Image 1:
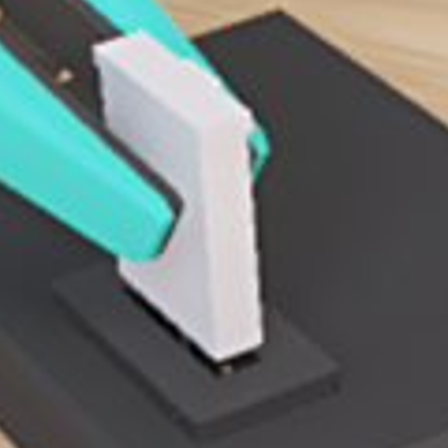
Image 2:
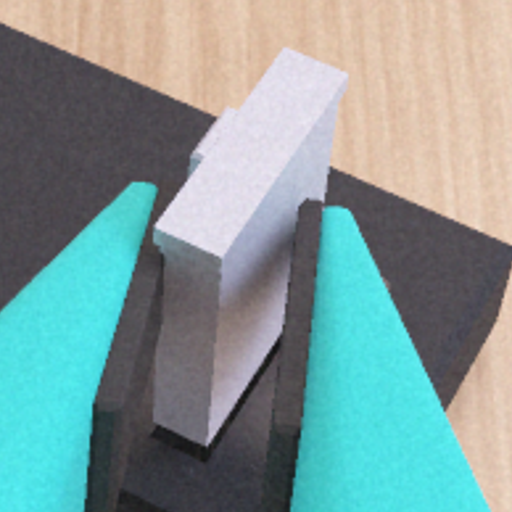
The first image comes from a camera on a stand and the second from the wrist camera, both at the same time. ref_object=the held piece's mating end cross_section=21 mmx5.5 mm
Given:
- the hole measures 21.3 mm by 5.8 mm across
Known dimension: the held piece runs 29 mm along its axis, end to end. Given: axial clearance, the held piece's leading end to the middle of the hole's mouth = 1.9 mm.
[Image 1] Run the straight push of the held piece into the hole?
Yes. It's lined up and straight, so slide it straight in.

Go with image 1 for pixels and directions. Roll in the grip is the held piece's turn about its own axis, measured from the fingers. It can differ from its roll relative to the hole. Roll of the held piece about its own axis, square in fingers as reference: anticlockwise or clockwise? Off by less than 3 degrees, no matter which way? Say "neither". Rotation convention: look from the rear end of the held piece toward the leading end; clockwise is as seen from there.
clockwise
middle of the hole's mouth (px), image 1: (190, 324)
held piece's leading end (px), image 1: (189, 309)
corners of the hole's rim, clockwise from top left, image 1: (119, 289), (164, 272), (264, 360), (217, 378)
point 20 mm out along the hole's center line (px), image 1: (176, 166)
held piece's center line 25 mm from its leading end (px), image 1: (172, 110)
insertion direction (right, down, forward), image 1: [0.11, 0.89, 0.44]
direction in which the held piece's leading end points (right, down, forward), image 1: [0.11, 0.89, 0.44]
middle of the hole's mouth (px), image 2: (232, 366)
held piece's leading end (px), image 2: (234, 353)
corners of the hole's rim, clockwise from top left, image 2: (257, 275), (311, 300), (205, 463), (149, 436)
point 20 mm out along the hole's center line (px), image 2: (246, 231)
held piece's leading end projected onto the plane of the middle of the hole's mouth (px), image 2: (233, 365)
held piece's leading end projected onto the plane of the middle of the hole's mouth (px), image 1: (190, 324)
